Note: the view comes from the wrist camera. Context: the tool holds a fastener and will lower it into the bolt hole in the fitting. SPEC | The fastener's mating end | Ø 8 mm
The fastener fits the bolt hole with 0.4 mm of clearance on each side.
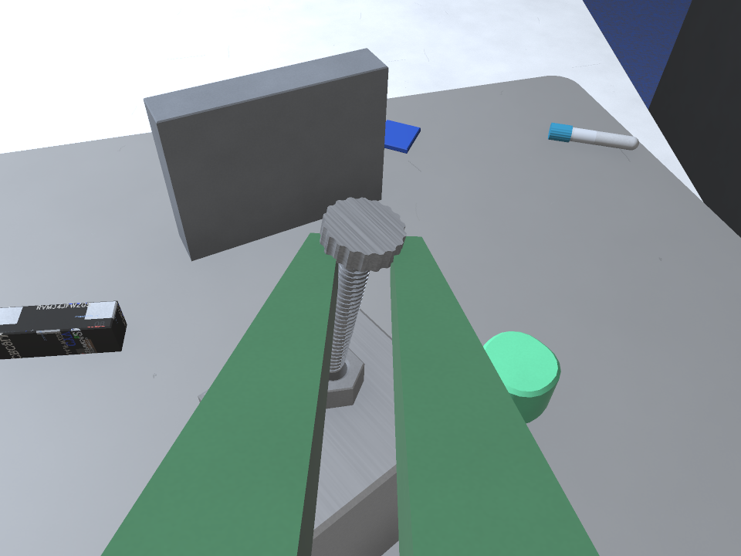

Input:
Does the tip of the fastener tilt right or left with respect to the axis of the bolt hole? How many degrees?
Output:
9° left
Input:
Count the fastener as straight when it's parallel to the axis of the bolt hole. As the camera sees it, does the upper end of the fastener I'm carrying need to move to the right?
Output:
No
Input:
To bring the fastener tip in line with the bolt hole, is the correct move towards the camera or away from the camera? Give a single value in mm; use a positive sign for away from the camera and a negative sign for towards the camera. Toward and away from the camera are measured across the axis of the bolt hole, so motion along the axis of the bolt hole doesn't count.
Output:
6.9
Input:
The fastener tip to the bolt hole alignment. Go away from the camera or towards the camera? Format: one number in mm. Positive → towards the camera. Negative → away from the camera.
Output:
-6.9
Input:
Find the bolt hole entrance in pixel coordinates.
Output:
(333,367)
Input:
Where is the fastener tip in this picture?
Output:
(330,362)
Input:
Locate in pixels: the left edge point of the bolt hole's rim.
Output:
(318,367)
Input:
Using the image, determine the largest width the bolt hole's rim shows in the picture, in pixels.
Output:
28
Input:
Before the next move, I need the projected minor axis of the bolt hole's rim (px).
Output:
23
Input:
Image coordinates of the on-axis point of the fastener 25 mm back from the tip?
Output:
(344,305)
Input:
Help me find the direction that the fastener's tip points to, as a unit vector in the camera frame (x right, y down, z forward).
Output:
[-0.19, 0.68, 0.71]
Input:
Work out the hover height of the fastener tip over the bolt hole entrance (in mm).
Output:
12.2
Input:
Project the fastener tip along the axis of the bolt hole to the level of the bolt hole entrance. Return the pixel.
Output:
(331,386)
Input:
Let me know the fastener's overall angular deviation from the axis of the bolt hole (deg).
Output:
9
